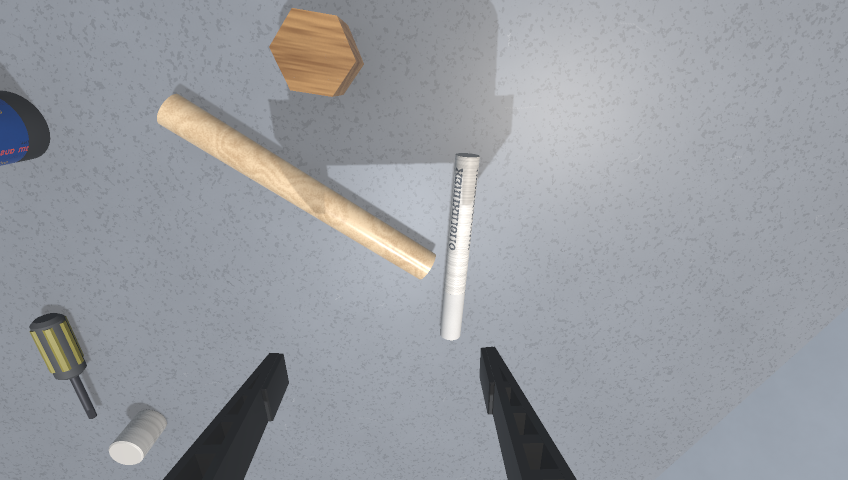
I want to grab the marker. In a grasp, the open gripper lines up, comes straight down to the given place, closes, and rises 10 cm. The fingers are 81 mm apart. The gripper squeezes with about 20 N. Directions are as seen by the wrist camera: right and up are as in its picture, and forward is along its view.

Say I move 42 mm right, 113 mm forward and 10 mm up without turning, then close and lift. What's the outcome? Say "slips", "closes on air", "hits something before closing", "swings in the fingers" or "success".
closes on air
